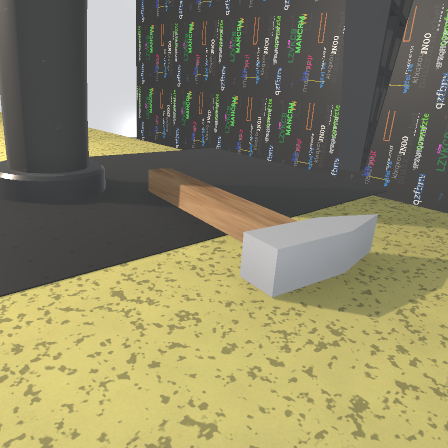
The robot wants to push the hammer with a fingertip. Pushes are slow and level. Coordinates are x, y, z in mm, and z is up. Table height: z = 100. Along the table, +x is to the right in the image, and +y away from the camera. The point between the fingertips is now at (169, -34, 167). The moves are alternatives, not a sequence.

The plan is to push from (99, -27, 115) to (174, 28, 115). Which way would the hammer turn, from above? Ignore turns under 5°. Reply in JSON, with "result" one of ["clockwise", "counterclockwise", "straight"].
{"result": "straight"}

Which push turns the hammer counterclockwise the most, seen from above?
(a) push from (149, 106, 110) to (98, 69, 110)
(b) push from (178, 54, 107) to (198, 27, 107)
(a)
